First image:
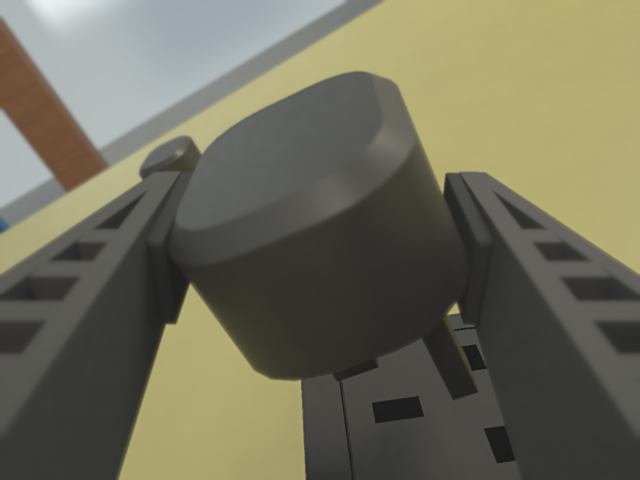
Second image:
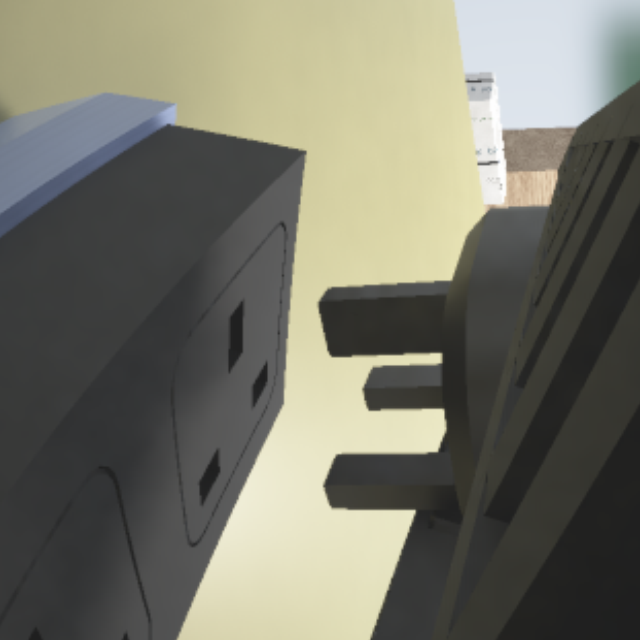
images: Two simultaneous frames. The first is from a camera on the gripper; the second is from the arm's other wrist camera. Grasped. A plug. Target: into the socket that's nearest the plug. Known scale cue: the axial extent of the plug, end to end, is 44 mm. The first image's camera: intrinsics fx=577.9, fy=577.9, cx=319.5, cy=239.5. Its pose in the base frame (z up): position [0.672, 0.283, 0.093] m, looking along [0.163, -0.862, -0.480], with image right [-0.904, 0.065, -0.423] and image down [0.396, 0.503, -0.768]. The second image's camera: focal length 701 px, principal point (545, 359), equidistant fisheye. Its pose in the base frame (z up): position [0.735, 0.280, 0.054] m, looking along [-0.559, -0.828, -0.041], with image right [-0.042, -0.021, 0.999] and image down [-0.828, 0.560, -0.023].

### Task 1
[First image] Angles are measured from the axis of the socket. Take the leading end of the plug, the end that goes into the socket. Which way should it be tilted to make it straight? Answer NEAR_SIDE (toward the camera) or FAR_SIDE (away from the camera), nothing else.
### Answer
NEAR_SIDE
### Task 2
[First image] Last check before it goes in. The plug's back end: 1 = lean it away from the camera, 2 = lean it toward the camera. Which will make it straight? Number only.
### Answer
1
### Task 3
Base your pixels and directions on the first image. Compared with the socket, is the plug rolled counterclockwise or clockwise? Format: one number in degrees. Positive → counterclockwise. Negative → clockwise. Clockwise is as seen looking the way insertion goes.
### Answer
-4
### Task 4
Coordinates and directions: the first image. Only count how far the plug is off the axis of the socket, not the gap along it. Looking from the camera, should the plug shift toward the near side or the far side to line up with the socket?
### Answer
Far side
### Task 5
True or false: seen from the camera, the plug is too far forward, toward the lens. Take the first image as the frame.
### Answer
True
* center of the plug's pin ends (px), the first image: (397, 354)
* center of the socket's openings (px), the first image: (436, 403)
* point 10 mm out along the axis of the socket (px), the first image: (434, 365)
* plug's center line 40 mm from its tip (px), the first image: (294, 165)
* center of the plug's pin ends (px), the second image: (337, 372)
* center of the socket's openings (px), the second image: (235, 378)
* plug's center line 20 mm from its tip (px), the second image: (484, 367)
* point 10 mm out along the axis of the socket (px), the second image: (300, 395)
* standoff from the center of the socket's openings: 15.4 mm
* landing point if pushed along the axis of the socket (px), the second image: (231, 346)
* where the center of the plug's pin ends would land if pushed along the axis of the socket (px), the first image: (402, 415)
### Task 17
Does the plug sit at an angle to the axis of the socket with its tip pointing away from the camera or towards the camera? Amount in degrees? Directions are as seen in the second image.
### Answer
away, 11 deg
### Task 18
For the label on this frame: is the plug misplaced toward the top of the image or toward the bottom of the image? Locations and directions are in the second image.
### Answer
Top
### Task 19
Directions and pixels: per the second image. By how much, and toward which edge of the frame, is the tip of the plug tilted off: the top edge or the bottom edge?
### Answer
14° toward the bottom edge
